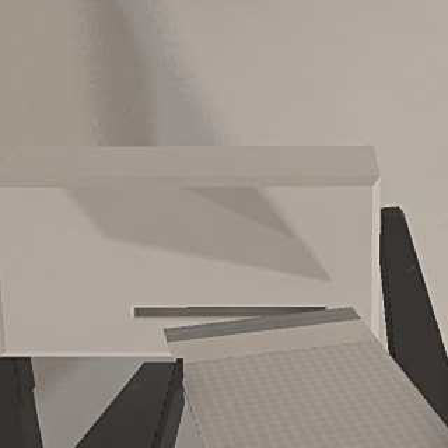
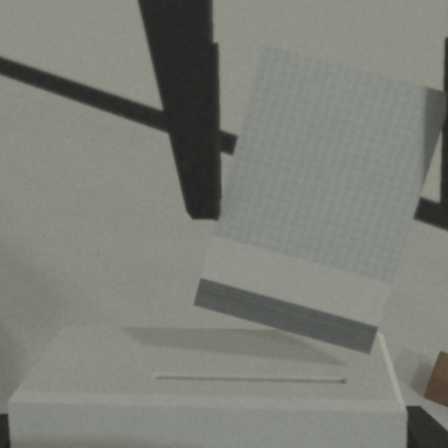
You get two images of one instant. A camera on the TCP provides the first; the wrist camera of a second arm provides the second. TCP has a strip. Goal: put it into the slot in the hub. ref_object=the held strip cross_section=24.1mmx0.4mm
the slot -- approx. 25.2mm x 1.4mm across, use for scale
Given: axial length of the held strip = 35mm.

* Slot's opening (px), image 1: (229, 312)
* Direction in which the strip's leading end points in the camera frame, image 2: [-0.24, 0.95, 0.21]
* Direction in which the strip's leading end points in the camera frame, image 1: [-0.25, -0.20, 0.95]
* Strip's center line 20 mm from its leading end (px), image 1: (302, 393)
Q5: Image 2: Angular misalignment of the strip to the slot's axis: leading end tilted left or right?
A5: Left
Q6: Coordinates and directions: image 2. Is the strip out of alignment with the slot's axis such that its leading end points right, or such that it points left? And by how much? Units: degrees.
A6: Left, 16°
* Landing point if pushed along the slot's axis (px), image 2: (281, 372)
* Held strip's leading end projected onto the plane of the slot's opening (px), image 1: (261, 299)
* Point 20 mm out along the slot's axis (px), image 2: (246, 231)
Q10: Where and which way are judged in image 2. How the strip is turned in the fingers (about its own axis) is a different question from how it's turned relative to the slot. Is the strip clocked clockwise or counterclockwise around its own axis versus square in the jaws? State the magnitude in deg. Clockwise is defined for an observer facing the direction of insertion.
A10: 0°
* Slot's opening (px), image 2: (248, 377)
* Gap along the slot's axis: 6 mm
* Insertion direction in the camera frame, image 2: [0.03, 0.98, 0.19]
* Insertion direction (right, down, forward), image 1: [0.02, -0.22, 0.98]
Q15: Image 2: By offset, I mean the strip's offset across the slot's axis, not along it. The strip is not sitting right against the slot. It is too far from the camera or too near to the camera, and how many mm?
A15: Too far from the camera, by 2 mm.
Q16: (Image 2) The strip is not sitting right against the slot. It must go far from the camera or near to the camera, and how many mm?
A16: Near to the camera, by 2 mm.
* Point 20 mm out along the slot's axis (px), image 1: (216, 386)
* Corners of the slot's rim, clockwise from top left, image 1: (133, 307), (325, 307), (325, 317), (133, 318)
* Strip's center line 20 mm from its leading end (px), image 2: (322, 186)
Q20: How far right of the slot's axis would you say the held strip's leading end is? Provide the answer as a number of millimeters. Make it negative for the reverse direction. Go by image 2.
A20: 4
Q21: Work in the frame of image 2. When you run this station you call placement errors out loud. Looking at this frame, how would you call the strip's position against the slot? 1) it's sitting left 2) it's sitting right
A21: 2
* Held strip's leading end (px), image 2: (280, 329)
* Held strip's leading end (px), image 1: (259, 318)
